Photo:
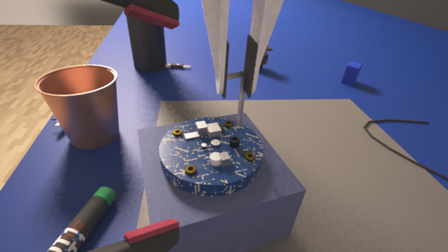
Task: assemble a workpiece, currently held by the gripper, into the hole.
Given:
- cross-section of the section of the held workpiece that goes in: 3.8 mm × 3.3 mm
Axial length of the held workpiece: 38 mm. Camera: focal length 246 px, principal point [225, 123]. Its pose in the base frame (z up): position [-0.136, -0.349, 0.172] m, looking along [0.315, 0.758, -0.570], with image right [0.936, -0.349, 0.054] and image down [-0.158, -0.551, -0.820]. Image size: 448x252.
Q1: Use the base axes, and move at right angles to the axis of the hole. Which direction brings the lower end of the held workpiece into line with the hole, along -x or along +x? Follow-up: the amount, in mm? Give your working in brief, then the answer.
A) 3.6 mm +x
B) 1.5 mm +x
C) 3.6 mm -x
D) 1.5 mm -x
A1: Move right ≈ -1.9 mm, along [0.90, -0.44, 0.00]
Move farther from the camera ≈ -4.4 mm, along [0.44, 0.90, 0.00]
x: -1.9 × 0.9 + -4.4 × 0.44 = -3.6 mm
Final answer: C
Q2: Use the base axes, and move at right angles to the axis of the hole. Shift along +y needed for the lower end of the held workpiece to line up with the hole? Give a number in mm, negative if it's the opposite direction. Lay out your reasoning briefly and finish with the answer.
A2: Move right ≈ -1.9 mm, along [0.90, -0.44, 0.00]
Move farther from the camera ≈ -4.4 mm, along [0.44, 0.90, 0.00]
y: -1.9 × -0.44 + -4.4 × 0.9 = -3.1 mm
Final answer: -3.1
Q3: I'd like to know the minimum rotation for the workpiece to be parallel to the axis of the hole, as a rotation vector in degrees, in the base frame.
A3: [1, 0, 0]
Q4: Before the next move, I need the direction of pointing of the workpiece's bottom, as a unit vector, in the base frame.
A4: [0.00, -0.02, -1.00]
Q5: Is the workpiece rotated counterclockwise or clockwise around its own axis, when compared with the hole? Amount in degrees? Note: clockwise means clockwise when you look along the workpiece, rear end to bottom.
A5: Can't tell exactly from this view: somewhere between 10° clockwise and 58° counterclockwise. I'd look again from closer, or from another side.
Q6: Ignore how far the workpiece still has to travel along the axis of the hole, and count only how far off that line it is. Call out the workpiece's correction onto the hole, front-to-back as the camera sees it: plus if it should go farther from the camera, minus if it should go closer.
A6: -4.4 mm
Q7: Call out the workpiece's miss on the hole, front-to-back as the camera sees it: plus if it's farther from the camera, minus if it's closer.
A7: +4.4 mm
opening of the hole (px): [234, 138]
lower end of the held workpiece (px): [239, 124]
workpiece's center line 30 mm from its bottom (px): [243, 83]
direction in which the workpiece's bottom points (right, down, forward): [-0.05, 0.83, 0.56]
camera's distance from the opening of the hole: 16.9 cm
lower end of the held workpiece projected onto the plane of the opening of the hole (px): [238, 135]
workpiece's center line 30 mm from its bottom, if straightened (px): [243, 84]
